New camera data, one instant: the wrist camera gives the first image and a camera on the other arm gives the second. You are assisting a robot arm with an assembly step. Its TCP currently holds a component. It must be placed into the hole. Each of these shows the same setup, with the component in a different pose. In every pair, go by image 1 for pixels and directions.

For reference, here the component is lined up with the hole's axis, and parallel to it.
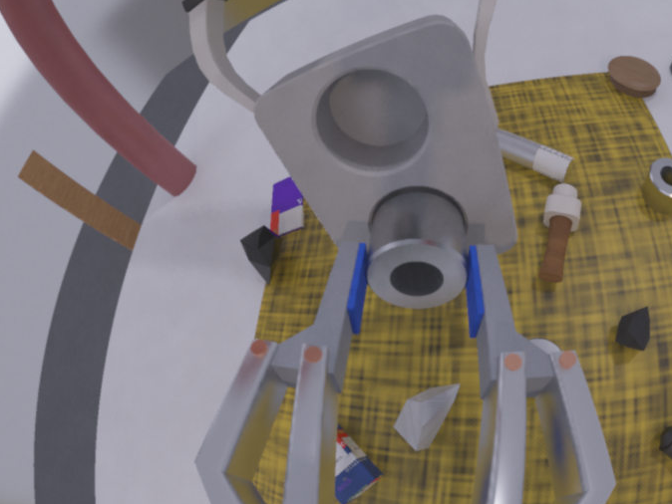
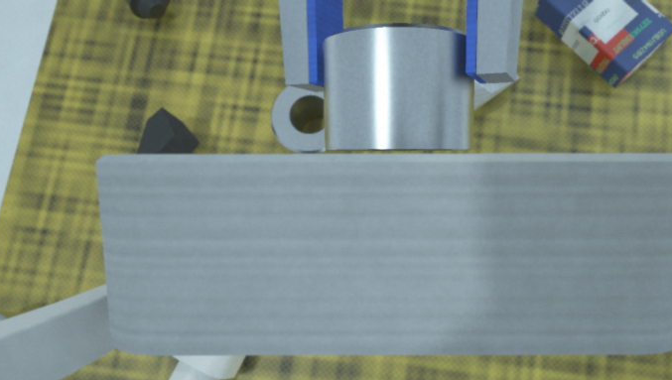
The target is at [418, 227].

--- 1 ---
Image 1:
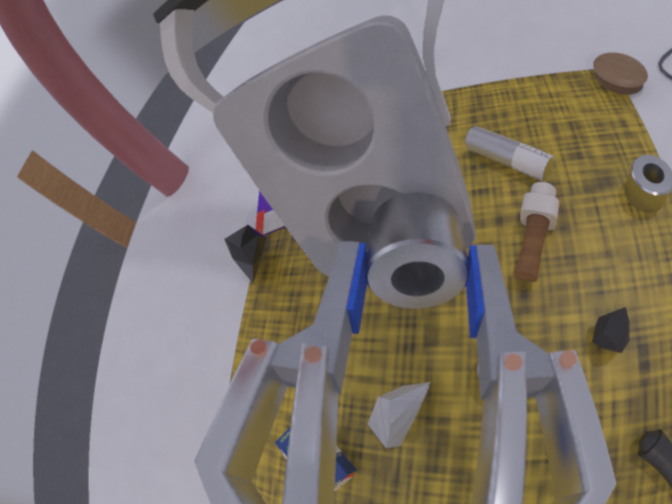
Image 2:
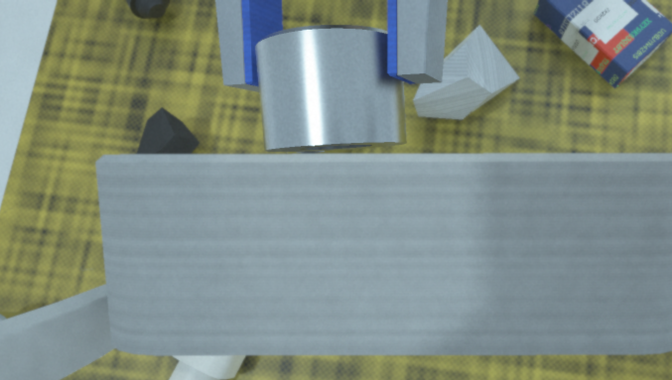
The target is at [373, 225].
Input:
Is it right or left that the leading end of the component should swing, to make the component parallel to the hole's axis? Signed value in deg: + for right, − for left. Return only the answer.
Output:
+3
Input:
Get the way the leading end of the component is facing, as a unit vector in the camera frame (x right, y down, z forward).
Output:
[0.05, -0.67, 0.74]
